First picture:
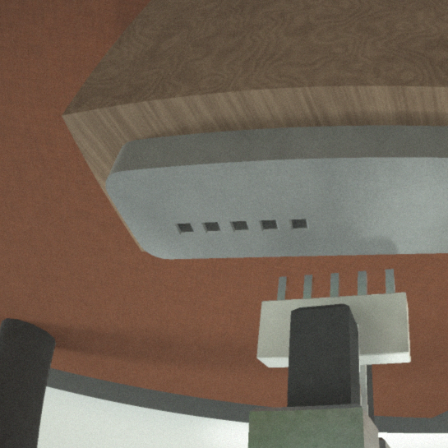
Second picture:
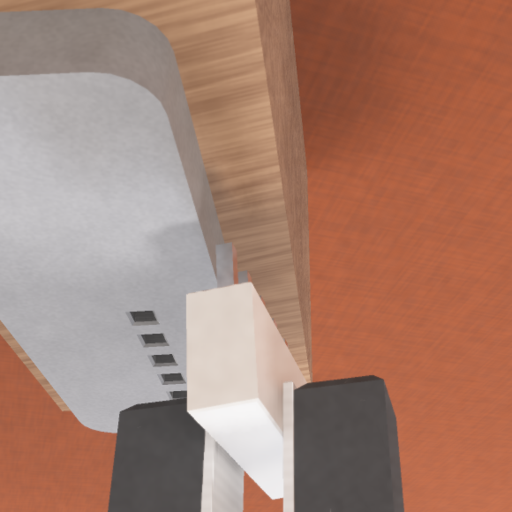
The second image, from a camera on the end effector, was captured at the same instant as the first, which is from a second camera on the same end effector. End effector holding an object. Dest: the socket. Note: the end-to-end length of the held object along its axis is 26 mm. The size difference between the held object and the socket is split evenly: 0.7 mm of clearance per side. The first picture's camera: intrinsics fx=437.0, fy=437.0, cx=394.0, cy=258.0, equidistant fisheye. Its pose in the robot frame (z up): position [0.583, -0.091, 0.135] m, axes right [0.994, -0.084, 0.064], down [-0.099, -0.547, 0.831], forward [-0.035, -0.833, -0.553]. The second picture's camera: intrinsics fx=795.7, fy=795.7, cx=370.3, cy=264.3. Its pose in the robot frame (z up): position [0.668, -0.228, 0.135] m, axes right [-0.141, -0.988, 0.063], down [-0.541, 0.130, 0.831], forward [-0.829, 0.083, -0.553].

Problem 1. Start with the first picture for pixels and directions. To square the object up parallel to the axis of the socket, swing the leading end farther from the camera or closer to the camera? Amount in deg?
4 degrees farther

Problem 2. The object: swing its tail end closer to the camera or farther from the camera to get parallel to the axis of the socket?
closer

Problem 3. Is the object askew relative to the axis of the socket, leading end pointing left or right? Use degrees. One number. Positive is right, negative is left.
1

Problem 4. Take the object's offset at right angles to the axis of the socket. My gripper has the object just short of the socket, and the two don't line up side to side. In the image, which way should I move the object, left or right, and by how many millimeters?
Left, 27.9 mm

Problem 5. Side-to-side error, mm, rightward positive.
27.9 mm

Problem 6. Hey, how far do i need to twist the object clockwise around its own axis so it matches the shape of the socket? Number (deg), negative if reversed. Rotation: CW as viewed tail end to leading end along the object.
9

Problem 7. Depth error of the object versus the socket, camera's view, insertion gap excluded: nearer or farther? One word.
farther

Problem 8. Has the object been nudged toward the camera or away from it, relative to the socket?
Away from it
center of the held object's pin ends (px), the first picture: (335, 274)
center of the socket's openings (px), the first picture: (240, 226)
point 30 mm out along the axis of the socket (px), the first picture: (224, 331)
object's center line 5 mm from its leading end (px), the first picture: (335, 290)
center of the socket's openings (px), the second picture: (163, 360)
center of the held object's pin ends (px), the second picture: (255, 300)
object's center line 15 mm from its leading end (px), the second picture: (261, 385)
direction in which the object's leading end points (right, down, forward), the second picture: [-0.13, -0.84, 0.53]
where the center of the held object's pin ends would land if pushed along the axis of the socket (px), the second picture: (256, 285)
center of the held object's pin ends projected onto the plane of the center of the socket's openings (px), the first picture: (335, 266)
